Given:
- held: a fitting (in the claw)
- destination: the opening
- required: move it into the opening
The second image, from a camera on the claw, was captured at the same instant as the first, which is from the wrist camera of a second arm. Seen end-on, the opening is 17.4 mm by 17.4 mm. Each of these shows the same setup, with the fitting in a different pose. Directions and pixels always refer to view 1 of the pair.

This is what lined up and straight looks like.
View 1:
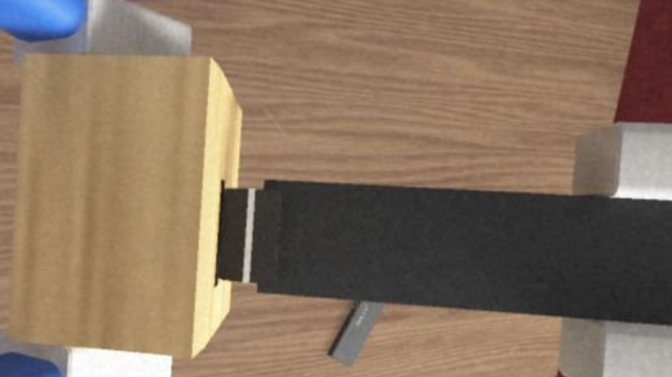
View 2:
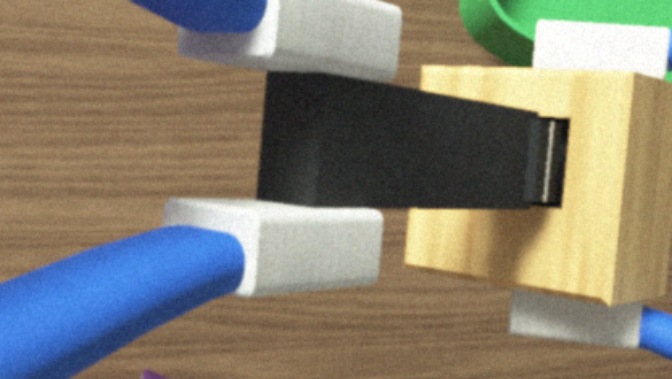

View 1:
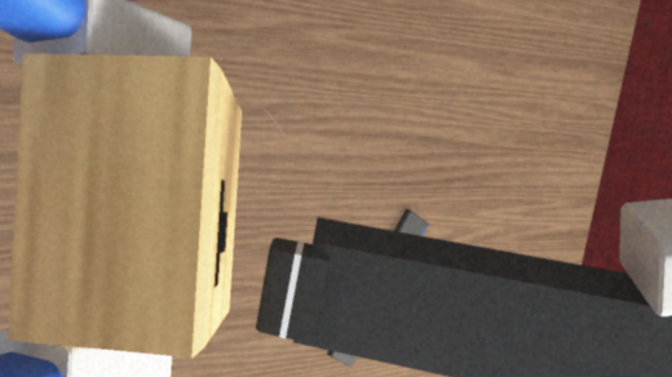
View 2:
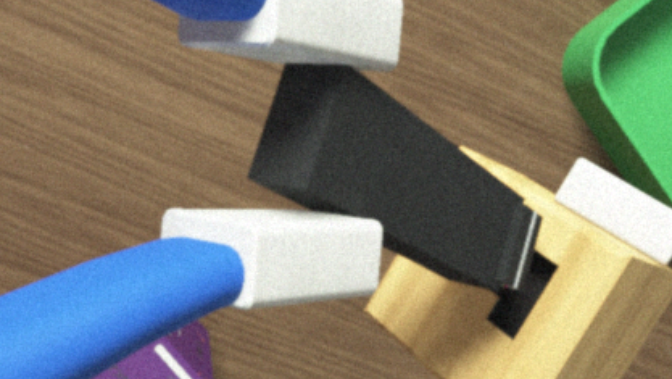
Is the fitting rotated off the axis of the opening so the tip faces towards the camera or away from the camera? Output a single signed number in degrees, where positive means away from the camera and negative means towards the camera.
1

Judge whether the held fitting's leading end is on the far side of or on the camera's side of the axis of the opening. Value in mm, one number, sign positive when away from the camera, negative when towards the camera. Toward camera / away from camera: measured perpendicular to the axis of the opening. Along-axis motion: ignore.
0

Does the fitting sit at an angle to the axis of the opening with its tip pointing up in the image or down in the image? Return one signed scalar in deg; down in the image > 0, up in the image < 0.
-7
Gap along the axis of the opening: 8 mm

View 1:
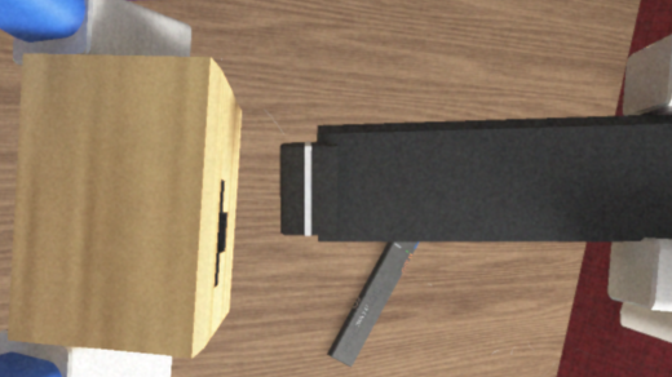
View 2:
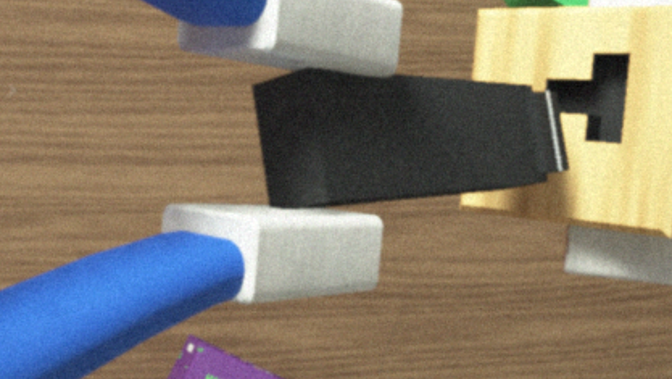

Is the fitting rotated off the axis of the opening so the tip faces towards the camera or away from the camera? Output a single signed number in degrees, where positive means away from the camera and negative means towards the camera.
0

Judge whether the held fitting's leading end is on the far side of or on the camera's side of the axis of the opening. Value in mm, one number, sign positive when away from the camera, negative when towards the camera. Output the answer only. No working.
6

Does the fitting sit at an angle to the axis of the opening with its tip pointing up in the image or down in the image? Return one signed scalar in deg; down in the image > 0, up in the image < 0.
4
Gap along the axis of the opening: 9 mm

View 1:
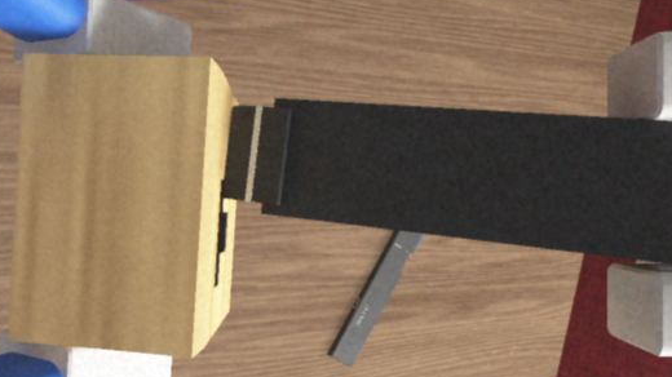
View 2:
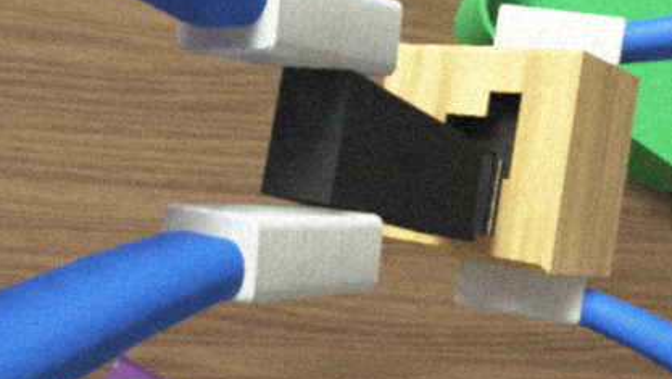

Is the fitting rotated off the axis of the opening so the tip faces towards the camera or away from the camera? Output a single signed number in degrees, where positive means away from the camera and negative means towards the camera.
13

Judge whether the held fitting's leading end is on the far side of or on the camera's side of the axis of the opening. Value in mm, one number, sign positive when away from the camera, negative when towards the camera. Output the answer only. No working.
0

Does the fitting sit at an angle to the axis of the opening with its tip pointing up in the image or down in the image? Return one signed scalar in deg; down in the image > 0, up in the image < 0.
-3
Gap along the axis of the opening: 2 mm

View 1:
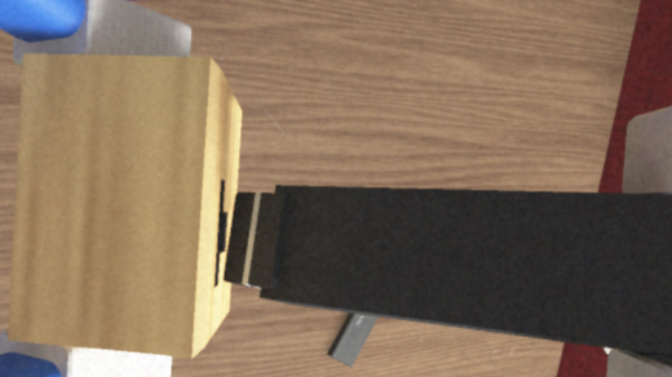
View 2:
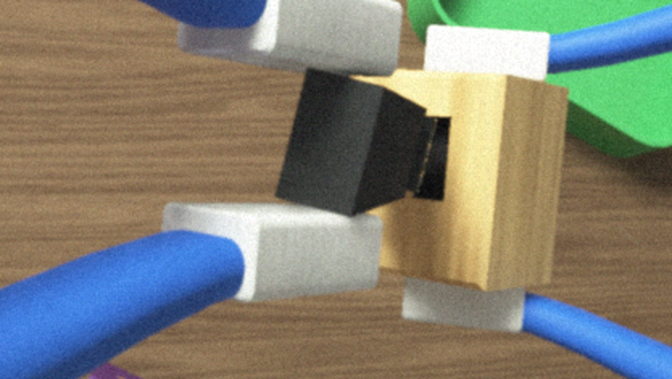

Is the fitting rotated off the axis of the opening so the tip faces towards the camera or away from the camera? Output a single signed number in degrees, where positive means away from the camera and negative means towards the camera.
28

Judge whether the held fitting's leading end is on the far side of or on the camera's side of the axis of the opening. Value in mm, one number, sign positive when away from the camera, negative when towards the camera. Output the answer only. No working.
2

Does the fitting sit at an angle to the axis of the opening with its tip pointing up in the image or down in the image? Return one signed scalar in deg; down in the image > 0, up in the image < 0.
-1
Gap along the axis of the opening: 5 mm

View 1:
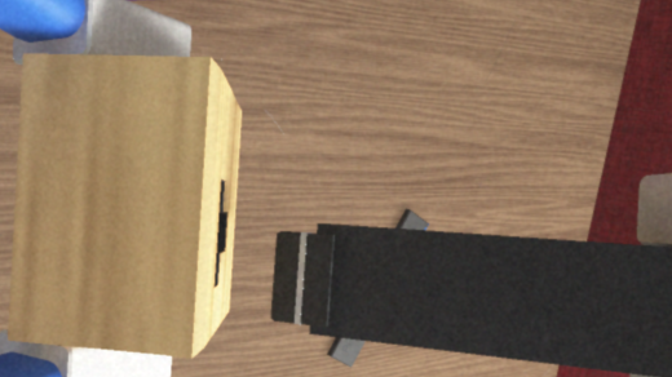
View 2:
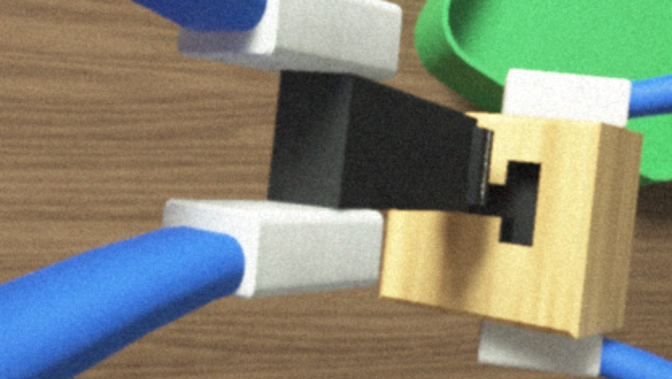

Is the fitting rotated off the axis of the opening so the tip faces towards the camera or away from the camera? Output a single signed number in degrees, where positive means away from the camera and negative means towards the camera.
11

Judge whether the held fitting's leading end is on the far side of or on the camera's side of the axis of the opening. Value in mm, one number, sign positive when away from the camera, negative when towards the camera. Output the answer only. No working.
6

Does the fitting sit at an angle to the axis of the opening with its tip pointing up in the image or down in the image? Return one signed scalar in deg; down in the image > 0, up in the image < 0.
-1
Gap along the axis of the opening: 11 mm
